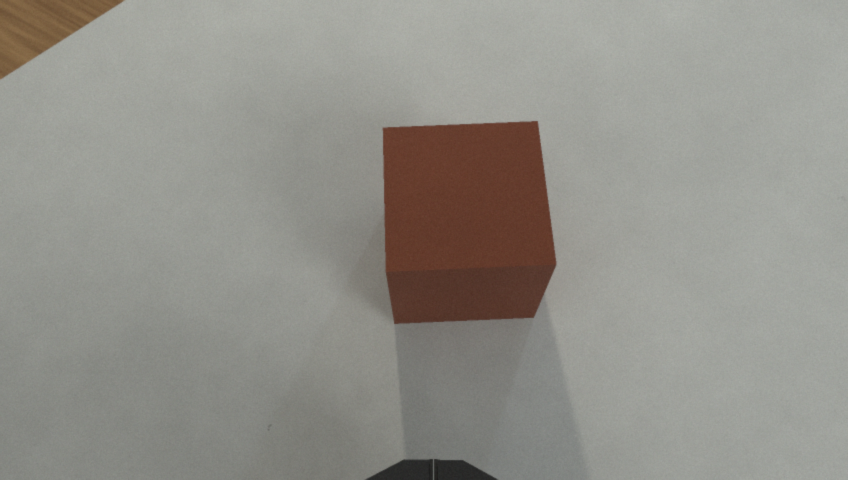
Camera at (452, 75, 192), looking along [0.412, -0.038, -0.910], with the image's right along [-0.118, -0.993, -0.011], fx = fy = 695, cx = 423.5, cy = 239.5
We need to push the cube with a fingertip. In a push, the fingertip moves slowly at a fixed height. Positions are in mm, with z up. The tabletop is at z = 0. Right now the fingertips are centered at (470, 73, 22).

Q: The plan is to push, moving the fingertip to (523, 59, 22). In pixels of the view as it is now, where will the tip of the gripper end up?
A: (459, 255)

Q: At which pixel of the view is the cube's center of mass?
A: (462, 227)

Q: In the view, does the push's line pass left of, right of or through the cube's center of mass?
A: Through it

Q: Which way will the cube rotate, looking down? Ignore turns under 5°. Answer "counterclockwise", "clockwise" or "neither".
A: neither
